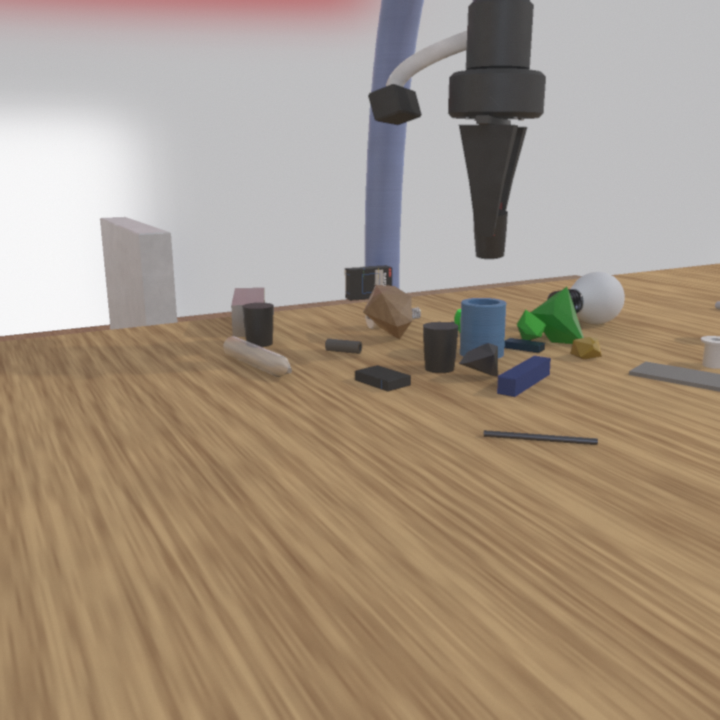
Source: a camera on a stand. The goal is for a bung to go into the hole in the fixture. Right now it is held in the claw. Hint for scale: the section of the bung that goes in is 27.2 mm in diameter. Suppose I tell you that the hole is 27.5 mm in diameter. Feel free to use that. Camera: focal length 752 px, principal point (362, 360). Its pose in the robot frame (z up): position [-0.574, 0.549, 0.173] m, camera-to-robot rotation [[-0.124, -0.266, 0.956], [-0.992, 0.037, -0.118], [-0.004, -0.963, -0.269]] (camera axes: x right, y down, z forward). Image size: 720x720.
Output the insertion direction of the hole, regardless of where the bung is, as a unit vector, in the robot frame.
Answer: [0.00, 0.00, -1.00]

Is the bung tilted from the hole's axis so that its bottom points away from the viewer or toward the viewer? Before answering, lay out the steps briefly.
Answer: If it were straight, the bung would be seen about 82° from end-on
It's seen about 74° from end-on
Its top leans 82 - 74 = 8° toward the viewer, so its bottom points away from the viewer
=> away

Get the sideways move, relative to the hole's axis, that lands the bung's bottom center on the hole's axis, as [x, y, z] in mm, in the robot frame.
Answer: [-0.6, 4.0, 0.0]

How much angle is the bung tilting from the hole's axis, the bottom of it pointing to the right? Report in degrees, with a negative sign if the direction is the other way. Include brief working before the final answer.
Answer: Bottom at (489, 255)
10 mm back along its center line: (490, 243)
If it were straight, that would be at (490, 243)
The difference has a component of 0.4 px to the left
At about 1.2 px/mm, that's 0.4 / 1.2 = 0.3 mm
Its top leans asin(0.3 / 10) = 2° that way, so its bottom points to the right
=> 2
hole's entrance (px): (483, 301)
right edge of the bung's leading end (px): (504, 255)
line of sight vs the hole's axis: 79°
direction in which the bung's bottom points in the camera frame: [0.06, 0.91, 0.41]
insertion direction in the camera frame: [0.00, 0.96, 0.27]
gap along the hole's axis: 40.0 mm
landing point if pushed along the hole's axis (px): (488, 301)
